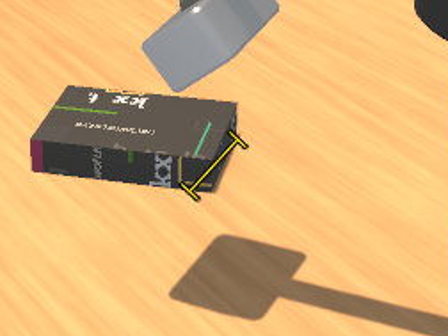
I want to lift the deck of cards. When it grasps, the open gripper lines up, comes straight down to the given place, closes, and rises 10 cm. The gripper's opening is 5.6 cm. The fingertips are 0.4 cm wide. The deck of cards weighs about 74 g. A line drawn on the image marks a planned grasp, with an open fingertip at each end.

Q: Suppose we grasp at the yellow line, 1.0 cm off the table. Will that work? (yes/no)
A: no
